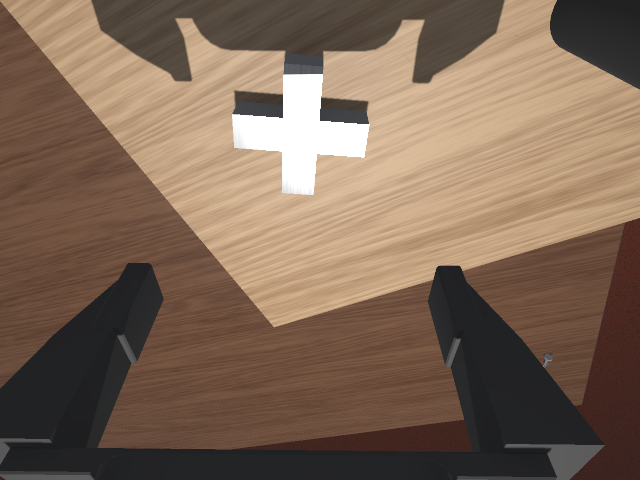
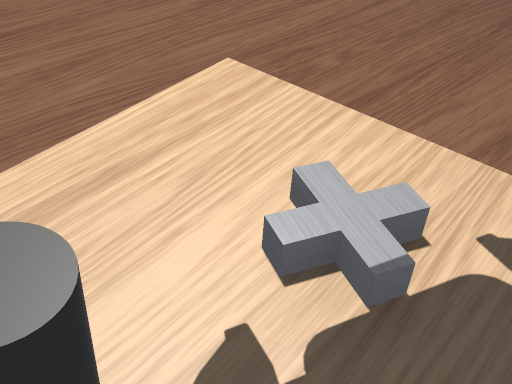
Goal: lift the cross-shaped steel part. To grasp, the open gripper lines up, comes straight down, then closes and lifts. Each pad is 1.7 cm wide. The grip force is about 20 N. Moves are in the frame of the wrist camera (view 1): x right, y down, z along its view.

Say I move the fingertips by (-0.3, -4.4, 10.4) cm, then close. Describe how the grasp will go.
The fingers miss it, and close on air.

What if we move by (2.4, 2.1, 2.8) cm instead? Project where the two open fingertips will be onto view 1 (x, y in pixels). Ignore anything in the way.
(238, 320) and (467, 323)

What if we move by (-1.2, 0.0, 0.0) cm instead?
(127, 281) and (400, 284)
